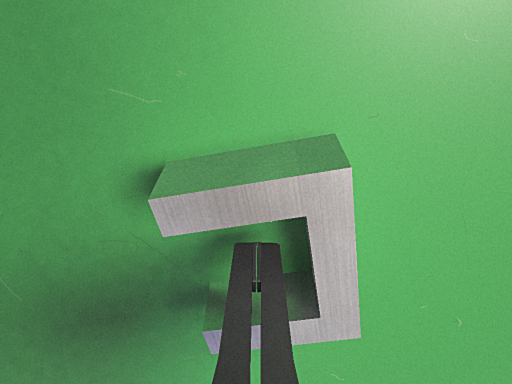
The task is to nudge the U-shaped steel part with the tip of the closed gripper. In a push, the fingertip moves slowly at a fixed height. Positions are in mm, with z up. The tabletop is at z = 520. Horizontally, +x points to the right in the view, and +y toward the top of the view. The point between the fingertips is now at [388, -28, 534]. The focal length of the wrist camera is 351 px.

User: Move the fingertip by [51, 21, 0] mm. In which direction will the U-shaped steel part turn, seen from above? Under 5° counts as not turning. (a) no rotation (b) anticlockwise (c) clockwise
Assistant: c
